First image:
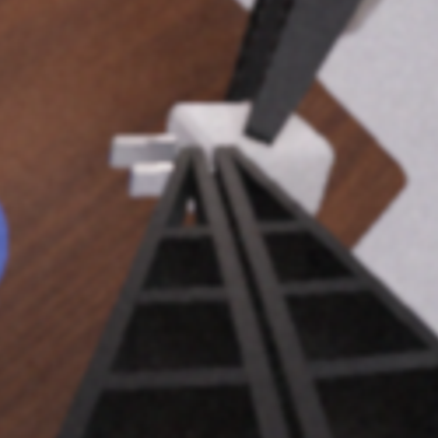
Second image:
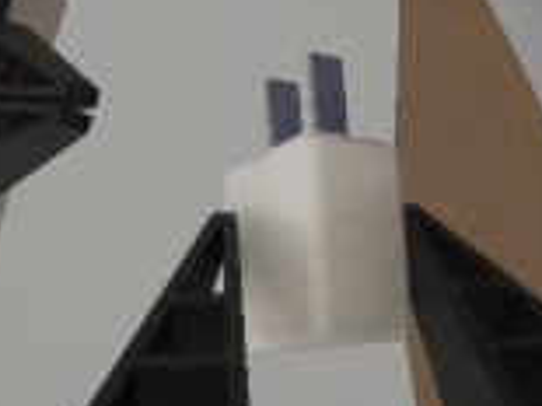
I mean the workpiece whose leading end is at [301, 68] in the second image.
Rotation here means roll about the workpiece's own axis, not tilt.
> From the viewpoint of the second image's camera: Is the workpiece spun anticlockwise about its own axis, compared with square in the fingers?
No
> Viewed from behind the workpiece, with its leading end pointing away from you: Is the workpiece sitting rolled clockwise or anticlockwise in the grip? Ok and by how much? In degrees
30 degrees clockwise
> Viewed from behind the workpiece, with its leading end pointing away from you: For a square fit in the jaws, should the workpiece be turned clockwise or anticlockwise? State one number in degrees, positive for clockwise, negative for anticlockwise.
-30
